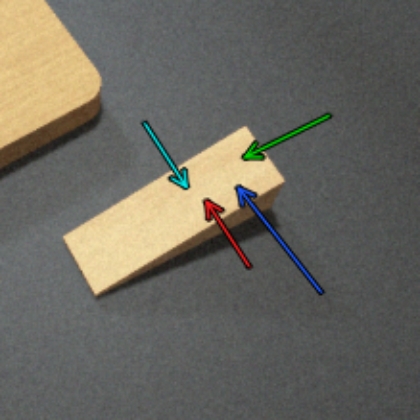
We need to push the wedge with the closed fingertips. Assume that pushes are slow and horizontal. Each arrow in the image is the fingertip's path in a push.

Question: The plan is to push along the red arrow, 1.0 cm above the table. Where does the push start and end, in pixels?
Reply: From (249, 266) to (206, 201)

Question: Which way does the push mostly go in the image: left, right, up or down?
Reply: up

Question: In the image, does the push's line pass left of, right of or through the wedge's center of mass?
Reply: Right of it

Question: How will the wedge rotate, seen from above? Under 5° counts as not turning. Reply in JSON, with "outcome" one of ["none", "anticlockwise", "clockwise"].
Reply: {"outcome": "anticlockwise"}
